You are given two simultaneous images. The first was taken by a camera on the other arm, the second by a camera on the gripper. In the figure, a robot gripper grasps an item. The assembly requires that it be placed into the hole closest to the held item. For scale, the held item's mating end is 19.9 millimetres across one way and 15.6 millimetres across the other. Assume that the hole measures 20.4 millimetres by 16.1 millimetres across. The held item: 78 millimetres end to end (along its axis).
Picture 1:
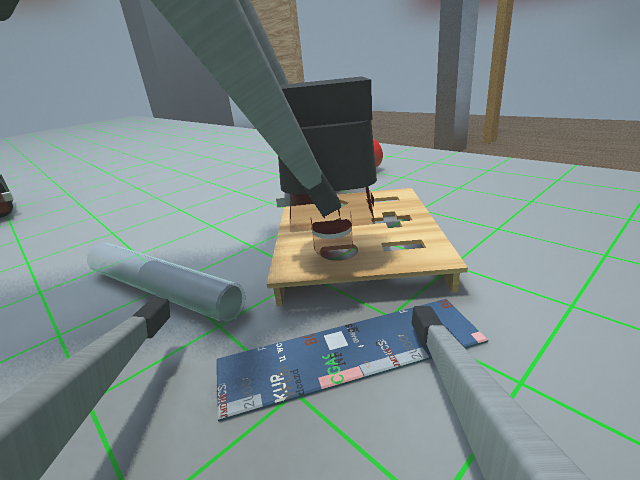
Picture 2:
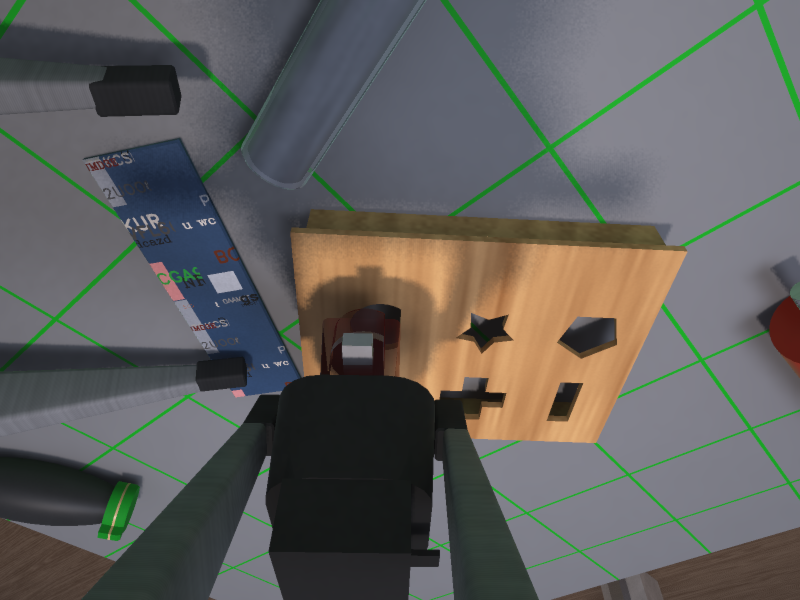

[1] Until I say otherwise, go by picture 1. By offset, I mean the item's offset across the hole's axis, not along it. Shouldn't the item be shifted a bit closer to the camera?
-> No
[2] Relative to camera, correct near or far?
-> Far
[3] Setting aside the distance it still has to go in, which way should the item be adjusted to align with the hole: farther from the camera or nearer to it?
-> Farther
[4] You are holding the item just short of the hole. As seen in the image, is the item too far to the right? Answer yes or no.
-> No
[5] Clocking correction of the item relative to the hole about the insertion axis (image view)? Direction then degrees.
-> CW 2.0 deg
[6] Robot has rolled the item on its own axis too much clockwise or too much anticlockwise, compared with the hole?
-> anticlockwise
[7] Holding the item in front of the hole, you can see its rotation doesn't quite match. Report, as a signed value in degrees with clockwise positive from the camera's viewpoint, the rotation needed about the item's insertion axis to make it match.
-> +2.0 degrees
